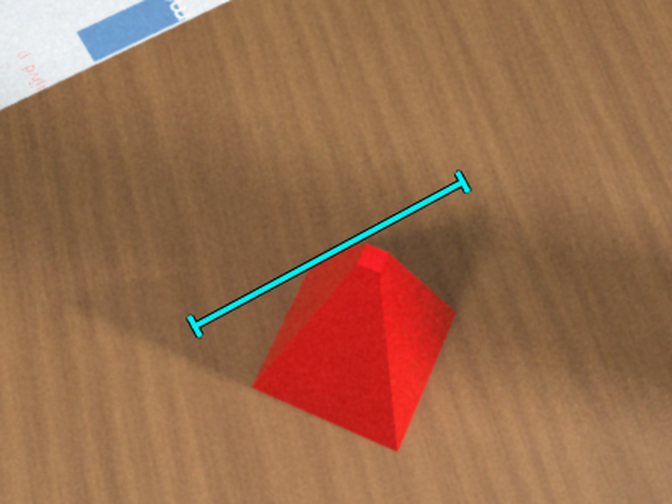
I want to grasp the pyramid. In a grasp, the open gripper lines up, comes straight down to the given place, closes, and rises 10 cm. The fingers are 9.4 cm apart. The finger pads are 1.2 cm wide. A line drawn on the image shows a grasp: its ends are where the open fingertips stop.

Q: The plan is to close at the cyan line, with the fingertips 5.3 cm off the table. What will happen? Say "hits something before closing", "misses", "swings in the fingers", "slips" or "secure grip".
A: slips
